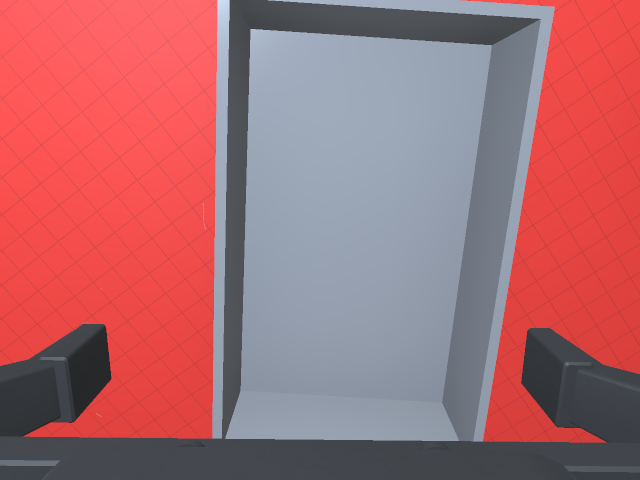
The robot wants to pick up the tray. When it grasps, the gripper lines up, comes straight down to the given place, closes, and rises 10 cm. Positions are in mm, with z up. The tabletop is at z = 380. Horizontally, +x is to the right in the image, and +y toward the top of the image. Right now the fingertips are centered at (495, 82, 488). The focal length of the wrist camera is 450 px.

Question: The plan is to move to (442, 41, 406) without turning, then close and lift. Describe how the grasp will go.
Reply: It's held firmly, and lifts cleanly.
